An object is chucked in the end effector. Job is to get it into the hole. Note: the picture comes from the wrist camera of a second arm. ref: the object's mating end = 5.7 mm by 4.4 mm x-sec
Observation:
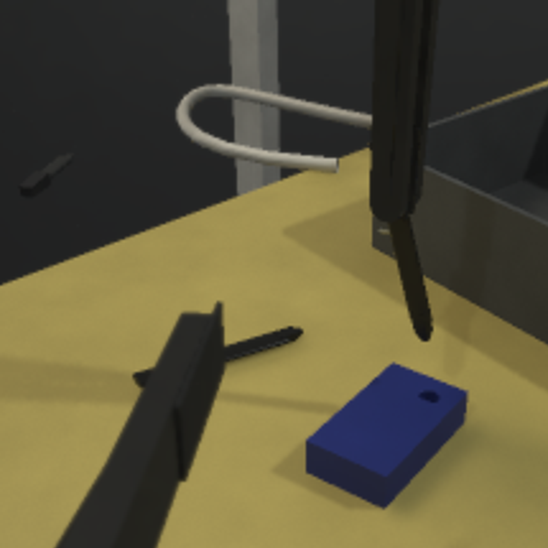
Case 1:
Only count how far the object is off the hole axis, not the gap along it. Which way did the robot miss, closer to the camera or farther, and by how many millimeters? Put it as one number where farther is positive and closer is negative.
+6 mm
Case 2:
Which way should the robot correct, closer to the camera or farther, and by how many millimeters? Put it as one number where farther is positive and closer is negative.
-6 mm
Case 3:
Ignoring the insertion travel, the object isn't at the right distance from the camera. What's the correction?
Bring it closer to the camera.
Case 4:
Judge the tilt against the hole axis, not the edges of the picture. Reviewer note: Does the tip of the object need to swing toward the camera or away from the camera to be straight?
The tip needs to swing 5° away from the camera.
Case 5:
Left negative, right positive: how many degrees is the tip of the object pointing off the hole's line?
16°
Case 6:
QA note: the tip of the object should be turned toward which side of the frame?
Left
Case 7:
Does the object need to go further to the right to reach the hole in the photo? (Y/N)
Y
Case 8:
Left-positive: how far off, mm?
3 mm
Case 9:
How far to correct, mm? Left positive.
-3 mm
